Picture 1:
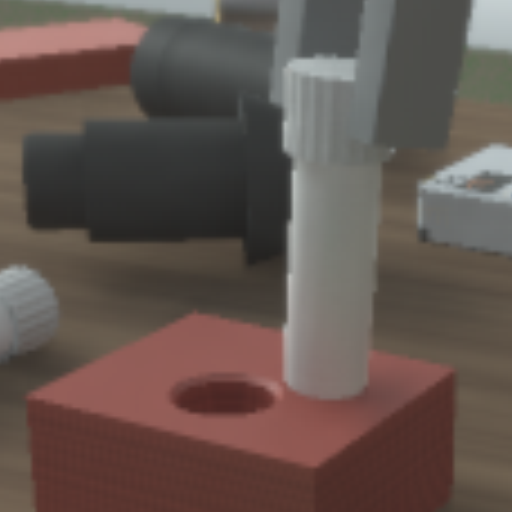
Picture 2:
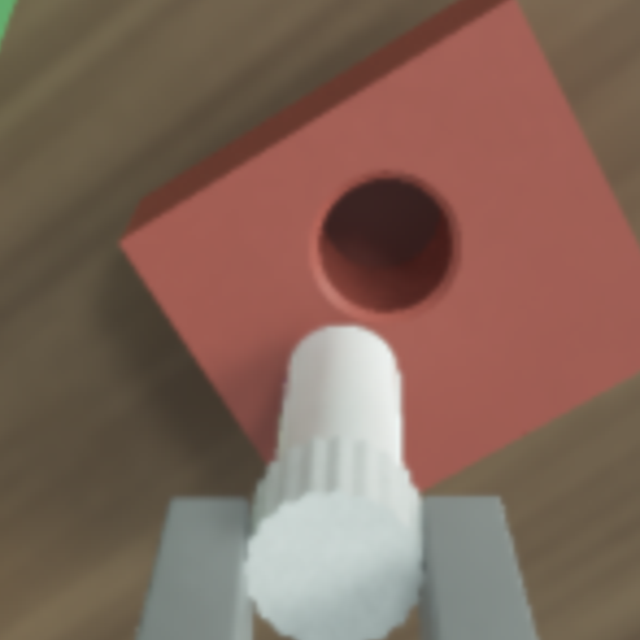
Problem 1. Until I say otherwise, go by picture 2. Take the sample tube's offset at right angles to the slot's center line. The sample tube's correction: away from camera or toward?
Toward the camera.

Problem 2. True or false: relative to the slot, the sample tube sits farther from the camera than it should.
True

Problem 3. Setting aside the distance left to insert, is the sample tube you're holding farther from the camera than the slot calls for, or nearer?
Farther

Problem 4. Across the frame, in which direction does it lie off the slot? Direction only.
left

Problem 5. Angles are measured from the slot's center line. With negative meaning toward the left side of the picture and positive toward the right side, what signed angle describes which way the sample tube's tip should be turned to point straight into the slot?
-2°

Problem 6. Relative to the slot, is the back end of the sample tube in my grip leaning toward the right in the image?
No

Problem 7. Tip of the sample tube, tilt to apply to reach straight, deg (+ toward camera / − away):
-2°

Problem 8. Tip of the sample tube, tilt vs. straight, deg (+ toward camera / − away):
2°

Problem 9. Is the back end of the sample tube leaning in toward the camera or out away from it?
away
